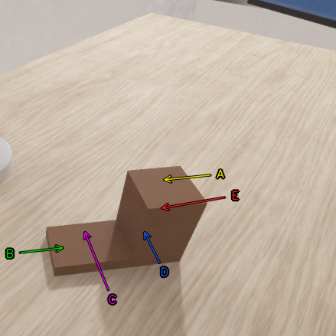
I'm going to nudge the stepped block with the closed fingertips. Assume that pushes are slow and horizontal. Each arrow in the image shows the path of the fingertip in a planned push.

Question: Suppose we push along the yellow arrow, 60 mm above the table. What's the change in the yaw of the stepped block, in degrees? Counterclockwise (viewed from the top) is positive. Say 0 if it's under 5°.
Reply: 17
